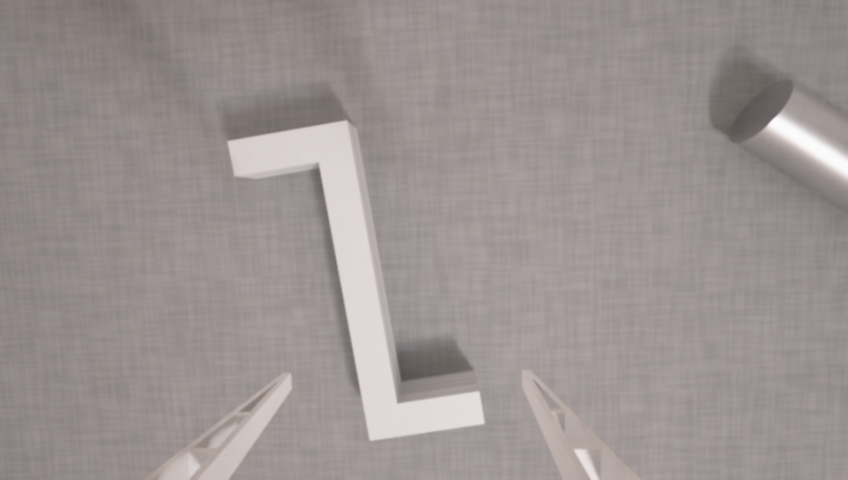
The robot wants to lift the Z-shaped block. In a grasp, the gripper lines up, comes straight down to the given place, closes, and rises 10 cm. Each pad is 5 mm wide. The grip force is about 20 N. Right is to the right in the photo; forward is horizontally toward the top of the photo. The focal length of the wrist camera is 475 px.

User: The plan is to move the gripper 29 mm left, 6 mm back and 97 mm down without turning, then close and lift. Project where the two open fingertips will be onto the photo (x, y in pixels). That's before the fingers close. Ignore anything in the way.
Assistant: (292, 320) and (432, 318)

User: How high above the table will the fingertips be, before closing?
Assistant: 16 mm

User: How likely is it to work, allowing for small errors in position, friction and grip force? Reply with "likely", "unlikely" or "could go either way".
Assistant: likely

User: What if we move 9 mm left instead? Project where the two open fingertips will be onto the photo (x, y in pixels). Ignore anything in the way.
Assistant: (263, 380) and (493, 378)

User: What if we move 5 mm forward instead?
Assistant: (291, 366) and (522, 363)

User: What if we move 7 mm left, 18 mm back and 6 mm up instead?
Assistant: (264, 444) and (501, 442)
